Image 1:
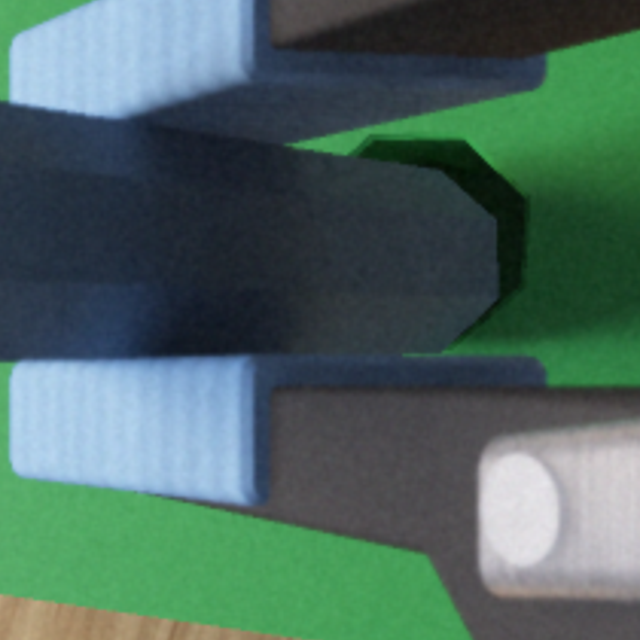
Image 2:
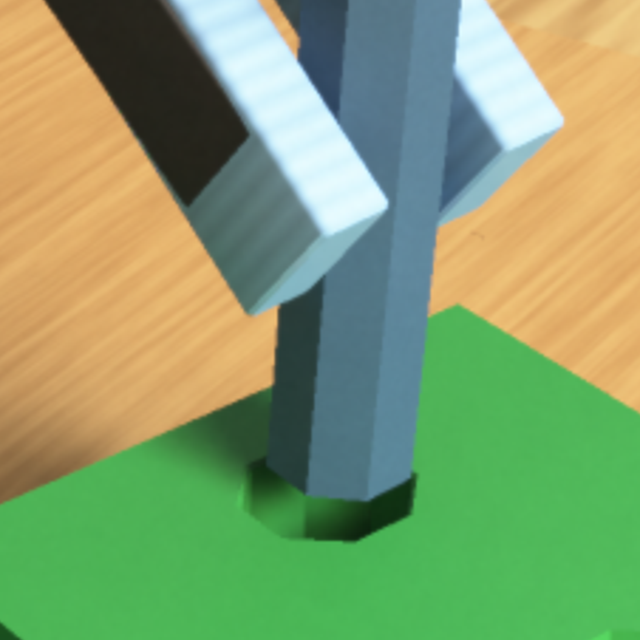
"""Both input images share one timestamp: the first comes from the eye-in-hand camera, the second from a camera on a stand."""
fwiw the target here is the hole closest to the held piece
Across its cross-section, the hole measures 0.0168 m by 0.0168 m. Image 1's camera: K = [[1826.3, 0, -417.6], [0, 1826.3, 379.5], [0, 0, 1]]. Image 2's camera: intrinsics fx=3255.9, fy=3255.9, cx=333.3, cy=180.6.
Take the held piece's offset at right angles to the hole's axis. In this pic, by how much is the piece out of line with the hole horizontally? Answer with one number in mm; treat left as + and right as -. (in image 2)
-1.3 mm

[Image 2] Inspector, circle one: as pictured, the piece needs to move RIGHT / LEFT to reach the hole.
Left

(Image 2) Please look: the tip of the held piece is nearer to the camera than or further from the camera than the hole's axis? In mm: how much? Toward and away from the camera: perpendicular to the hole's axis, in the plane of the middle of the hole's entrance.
Further, 1.6 mm

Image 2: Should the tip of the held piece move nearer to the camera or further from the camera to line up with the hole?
Nearer

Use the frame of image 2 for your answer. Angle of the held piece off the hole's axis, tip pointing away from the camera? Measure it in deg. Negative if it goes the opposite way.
4

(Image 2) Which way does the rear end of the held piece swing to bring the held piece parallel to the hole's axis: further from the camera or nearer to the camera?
Further

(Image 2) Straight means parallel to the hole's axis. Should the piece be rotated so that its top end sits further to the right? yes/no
no

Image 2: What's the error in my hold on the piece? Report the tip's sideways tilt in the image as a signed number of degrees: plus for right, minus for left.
-5°
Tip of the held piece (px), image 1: (402, 263)
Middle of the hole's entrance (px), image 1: (409, 241)
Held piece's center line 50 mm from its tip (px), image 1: (76, 242)
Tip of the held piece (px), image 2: (339, 453)
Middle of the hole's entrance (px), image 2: (327, 489)
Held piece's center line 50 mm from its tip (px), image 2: (378, 29)
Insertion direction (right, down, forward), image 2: [0.01, 0.88, 0.48]
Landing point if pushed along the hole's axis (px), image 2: (340, 480)
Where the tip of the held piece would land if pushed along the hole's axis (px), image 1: (413, 265)

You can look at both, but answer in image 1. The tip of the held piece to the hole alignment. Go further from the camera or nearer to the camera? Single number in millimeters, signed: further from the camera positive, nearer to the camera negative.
0.7
